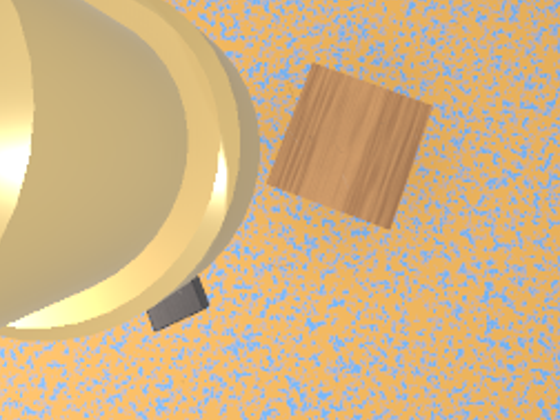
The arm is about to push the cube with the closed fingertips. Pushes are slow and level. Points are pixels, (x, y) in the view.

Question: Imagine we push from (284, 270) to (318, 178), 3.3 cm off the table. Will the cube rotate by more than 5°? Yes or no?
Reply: Yes

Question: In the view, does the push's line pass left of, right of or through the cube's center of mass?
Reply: Left of it

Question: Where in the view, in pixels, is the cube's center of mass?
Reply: (351, 147)

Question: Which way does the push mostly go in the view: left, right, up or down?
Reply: up
